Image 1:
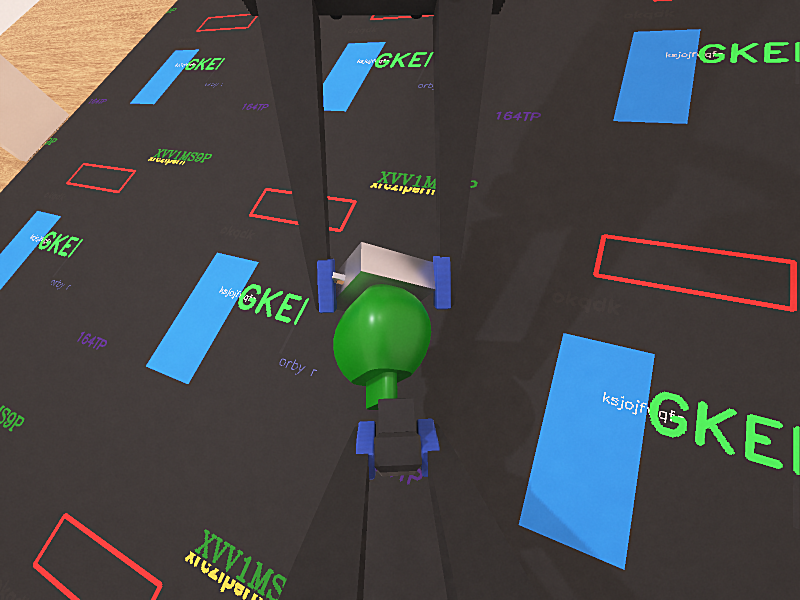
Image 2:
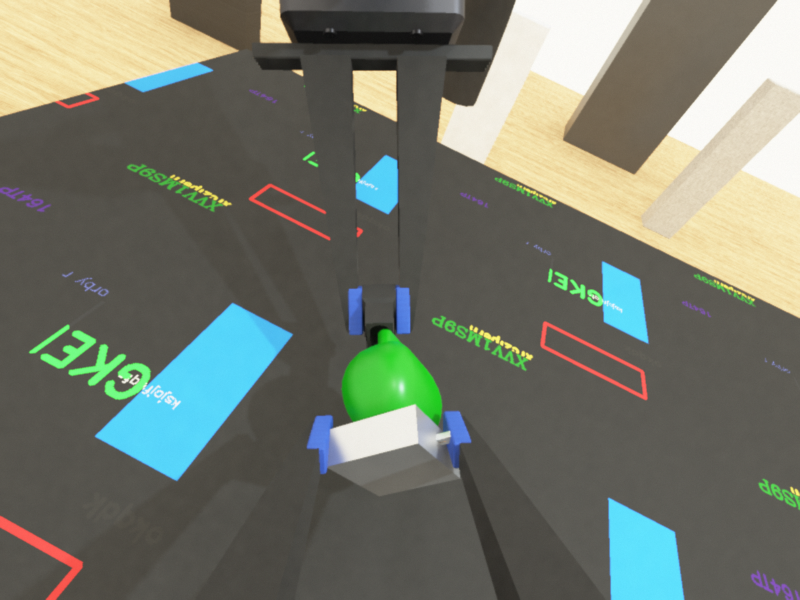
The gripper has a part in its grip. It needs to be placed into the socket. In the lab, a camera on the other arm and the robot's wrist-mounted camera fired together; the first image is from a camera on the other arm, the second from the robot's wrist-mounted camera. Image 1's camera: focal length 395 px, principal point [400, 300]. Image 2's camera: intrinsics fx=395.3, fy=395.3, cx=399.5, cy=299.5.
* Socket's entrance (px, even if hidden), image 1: [395, 405]
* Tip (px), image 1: [381, 405]
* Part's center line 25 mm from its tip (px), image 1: [380, 344]
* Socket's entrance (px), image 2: [379, 340]
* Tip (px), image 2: [391, 340]
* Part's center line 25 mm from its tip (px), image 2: [393, 388]
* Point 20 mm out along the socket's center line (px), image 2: [380, 378]
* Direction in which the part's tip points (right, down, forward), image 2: [-0.04, -0.72, 0.69]
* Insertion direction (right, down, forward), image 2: [-0.05, -0.73, 0.68]
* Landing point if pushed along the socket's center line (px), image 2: [391, 340]
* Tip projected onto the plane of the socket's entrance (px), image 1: [381, 406]
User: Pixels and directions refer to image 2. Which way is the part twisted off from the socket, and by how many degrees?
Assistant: Counterclockwise, 29°
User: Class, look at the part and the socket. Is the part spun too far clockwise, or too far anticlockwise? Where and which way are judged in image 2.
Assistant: anticlockwise
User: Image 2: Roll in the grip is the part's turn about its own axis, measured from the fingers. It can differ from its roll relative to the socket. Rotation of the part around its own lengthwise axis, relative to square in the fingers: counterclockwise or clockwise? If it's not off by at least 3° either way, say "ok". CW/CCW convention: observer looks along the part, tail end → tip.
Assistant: Counterclockwise
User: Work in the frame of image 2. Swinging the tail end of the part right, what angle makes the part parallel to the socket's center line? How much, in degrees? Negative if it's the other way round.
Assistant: 0
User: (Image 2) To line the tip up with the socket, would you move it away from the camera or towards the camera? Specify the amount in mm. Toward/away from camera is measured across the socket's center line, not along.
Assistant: 0.2 mm towards
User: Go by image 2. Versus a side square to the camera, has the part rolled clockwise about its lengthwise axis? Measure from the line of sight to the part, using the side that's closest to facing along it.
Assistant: No
